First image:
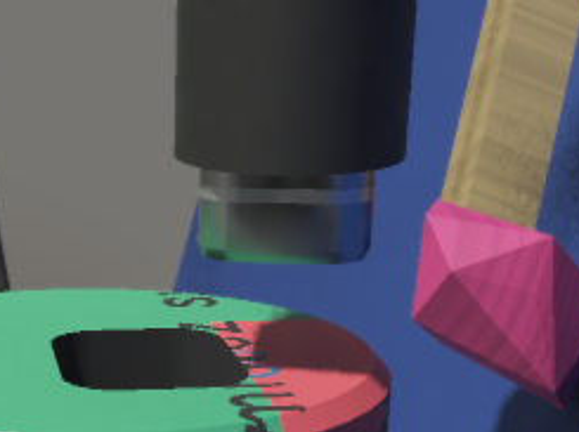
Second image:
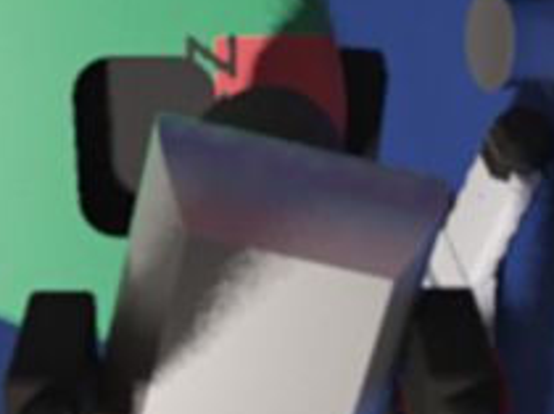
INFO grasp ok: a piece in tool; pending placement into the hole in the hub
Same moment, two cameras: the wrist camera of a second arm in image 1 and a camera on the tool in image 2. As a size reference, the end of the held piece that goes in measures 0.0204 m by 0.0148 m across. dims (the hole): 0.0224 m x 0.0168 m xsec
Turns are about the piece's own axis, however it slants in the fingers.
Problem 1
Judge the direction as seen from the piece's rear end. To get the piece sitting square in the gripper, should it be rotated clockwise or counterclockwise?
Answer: Counterclockwise
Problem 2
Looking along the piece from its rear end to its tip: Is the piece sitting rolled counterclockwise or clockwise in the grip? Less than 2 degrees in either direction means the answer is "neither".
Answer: Clockwise
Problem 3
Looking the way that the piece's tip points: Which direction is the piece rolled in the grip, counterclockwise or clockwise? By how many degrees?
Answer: 14 degrees clockwise
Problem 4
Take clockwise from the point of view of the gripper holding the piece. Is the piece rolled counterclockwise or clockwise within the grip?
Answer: Clockwise
